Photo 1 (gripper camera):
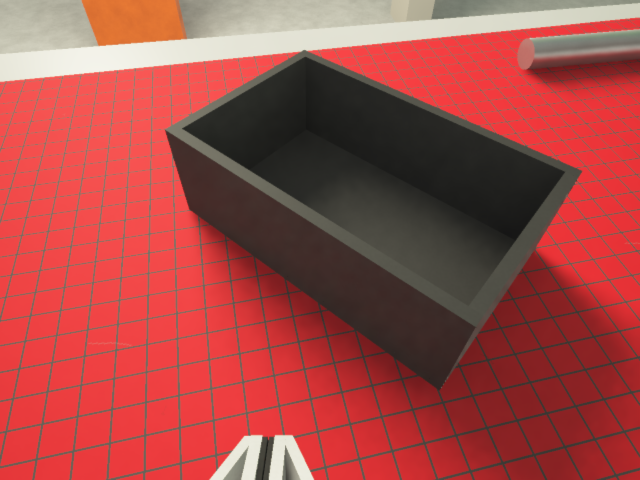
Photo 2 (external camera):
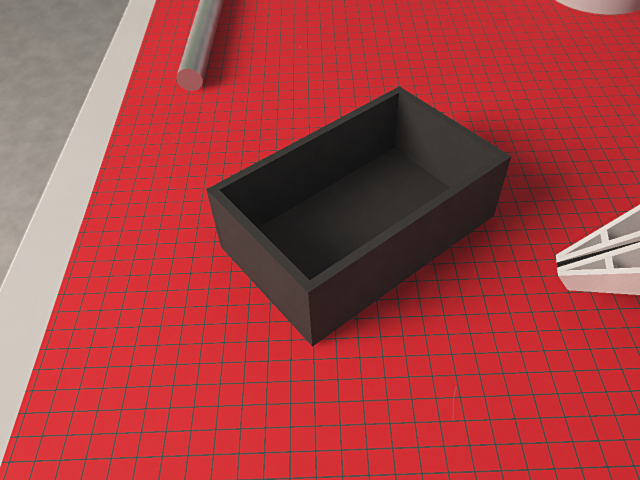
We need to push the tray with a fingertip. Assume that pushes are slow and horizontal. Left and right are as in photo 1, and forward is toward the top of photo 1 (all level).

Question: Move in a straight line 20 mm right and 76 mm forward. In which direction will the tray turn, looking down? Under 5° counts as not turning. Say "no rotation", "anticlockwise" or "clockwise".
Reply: no rotation
